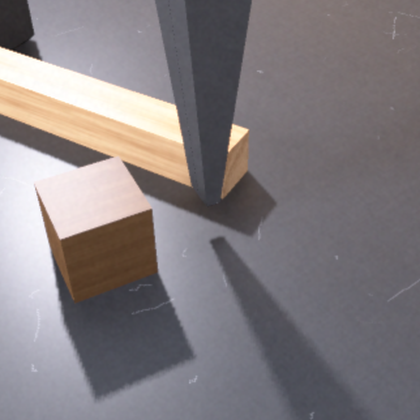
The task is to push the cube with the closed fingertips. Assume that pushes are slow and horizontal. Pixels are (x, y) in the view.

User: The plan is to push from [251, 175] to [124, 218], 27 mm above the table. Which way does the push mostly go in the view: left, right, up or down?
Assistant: left

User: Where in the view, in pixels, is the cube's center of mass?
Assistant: [97, 228]

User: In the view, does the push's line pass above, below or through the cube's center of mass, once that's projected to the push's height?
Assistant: Below it

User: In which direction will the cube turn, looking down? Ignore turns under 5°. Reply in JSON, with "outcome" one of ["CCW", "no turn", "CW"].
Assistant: {"outcome": "CW"}
